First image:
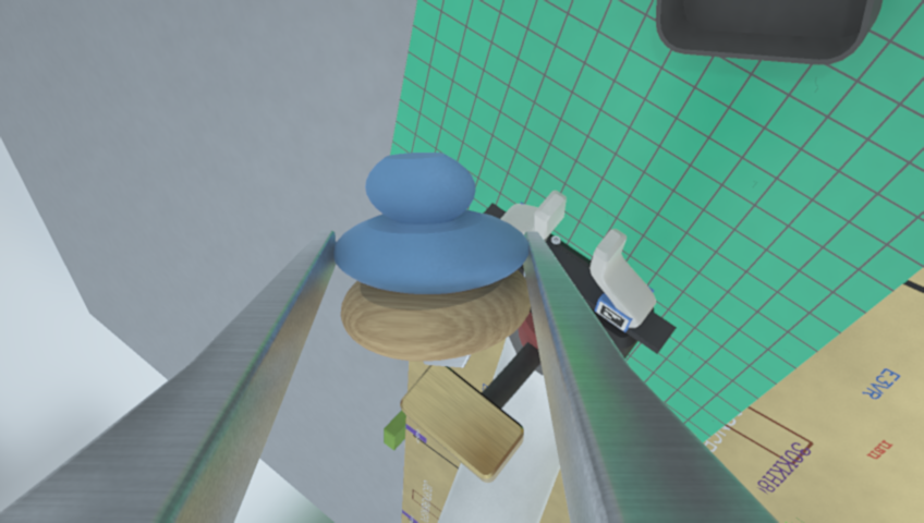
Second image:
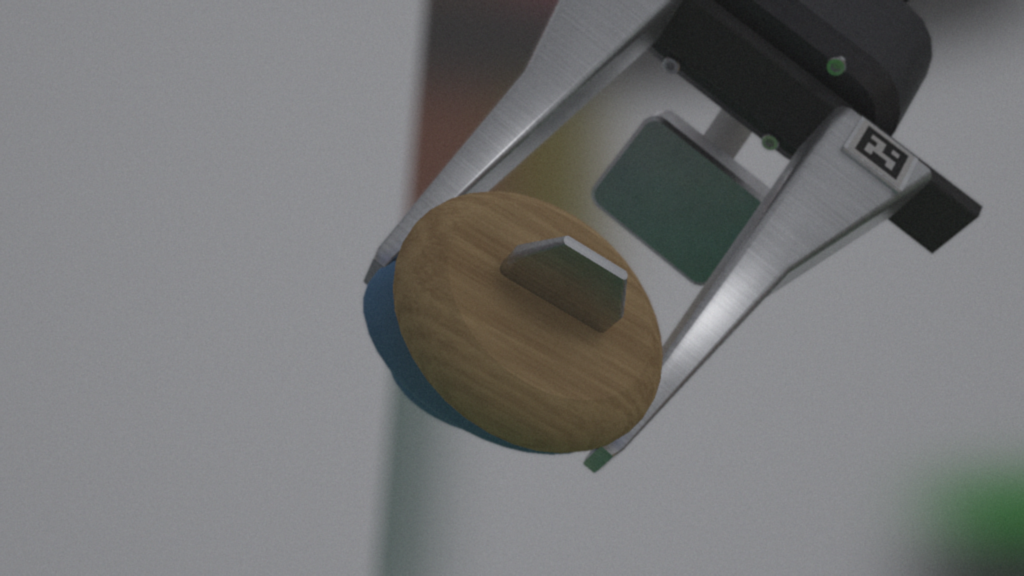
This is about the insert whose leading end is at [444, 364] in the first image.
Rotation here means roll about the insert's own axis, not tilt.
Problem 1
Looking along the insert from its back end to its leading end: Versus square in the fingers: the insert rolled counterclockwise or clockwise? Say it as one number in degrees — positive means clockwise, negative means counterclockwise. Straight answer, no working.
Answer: 17.6
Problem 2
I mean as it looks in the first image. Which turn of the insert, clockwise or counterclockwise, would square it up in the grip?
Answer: counterclockwise
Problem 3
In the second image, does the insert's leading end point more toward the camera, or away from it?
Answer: toward
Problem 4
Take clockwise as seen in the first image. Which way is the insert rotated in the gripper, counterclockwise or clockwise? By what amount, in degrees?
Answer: clockwise, 17.6°
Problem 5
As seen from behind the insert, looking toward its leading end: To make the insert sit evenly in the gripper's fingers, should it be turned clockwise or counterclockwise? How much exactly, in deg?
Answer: counterclockwise, 17.6°
